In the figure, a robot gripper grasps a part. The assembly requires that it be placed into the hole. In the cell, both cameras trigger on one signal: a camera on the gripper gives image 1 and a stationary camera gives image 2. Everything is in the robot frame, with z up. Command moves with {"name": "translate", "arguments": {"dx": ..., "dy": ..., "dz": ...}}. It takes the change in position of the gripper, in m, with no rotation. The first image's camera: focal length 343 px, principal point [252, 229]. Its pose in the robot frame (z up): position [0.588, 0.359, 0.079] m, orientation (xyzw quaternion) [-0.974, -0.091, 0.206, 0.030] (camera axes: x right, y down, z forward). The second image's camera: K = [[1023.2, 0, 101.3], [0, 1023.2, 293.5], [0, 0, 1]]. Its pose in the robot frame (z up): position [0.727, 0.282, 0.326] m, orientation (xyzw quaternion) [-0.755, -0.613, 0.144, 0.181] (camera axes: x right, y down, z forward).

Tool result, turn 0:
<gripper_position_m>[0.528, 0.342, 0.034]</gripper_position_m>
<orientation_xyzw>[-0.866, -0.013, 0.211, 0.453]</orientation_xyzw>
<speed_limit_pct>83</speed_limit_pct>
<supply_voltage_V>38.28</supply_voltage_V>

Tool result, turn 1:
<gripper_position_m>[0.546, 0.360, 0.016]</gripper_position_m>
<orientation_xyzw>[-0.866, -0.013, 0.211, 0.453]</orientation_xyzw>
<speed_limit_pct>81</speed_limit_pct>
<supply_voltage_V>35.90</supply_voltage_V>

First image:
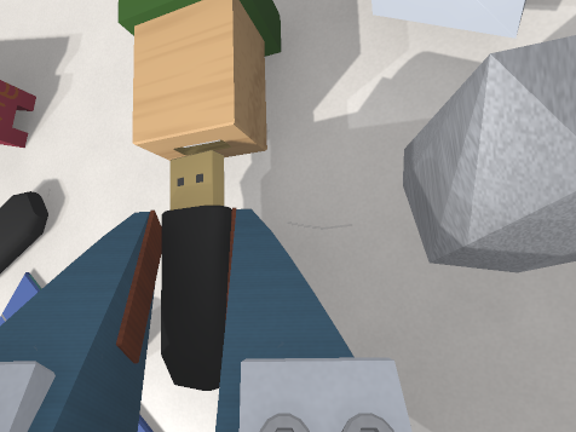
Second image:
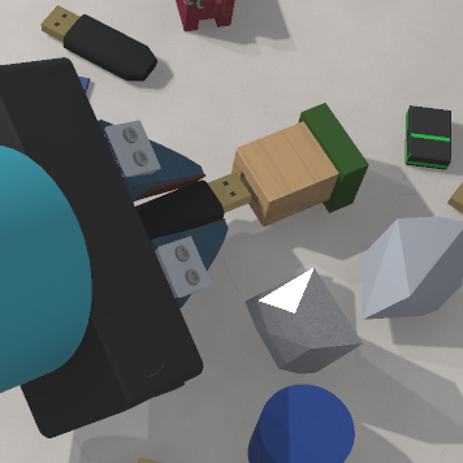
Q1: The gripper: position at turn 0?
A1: [0.528, 0.342, 0.034]
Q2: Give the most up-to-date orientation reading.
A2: [-0.866, -0.013, 0.211, 0.453]
